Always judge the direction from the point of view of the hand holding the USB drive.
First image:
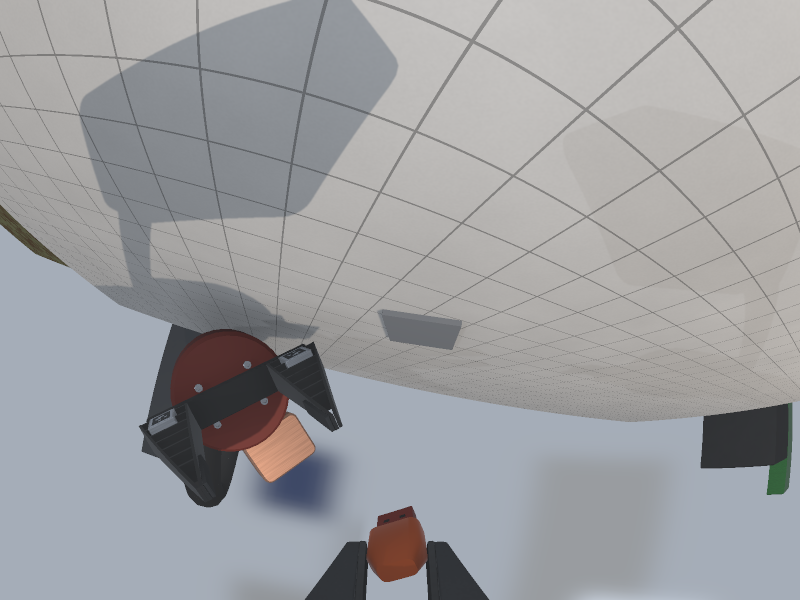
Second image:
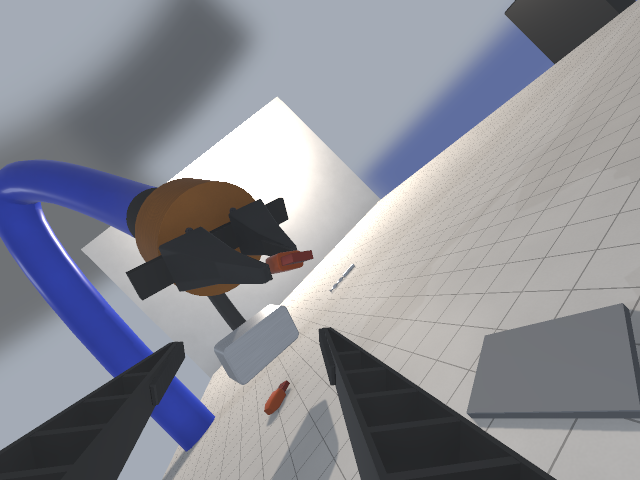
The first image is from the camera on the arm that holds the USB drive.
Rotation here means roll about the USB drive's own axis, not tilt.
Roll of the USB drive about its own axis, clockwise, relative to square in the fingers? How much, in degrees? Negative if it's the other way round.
-21
